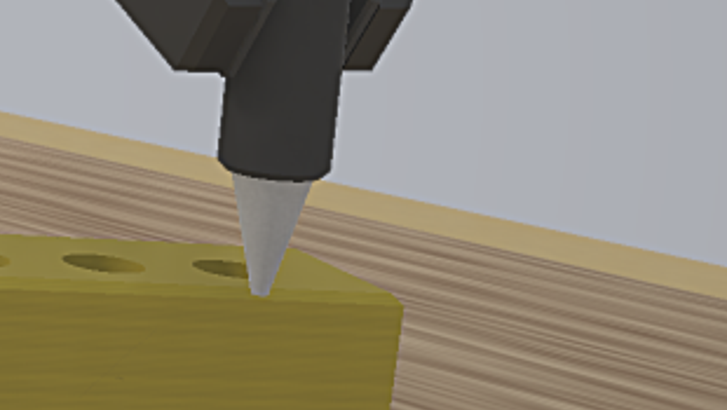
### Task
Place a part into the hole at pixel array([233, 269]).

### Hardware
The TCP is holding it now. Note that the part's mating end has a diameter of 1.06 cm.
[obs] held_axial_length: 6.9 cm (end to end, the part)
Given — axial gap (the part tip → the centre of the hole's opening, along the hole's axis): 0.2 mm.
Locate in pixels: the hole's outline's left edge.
(191, 263)
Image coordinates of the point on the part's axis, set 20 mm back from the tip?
(275, 141)
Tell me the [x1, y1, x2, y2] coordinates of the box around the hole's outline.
[191, 260, 275, 279]
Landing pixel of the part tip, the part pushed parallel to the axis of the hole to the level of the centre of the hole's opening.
(259, 295)
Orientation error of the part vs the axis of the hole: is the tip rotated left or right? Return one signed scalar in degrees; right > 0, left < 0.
1
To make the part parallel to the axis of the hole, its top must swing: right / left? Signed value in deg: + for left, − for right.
-1
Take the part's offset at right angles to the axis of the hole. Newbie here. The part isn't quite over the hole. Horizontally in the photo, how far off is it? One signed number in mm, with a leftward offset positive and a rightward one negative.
-3.7 mm
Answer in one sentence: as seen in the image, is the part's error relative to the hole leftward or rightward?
Its error is rightward.
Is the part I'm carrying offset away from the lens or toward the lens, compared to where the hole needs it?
It's offset toward the lens.
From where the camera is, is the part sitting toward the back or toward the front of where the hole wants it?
front
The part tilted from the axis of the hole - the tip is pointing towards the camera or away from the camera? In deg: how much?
2° away
